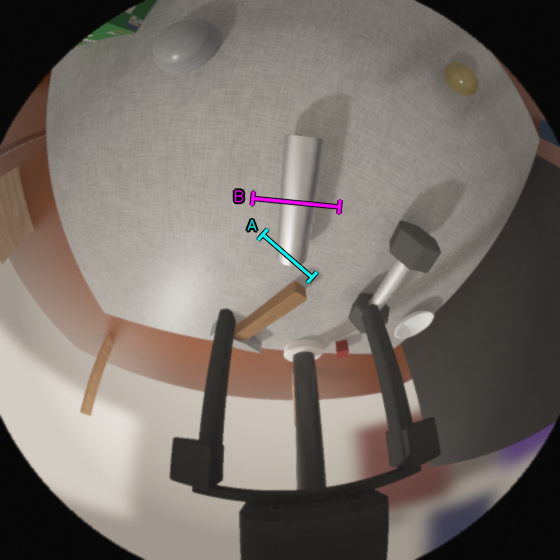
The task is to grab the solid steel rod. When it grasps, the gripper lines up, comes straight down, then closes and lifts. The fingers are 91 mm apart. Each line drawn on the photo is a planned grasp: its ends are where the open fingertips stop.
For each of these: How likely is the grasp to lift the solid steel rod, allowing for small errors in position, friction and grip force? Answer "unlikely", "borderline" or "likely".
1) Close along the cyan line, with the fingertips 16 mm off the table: unlikely
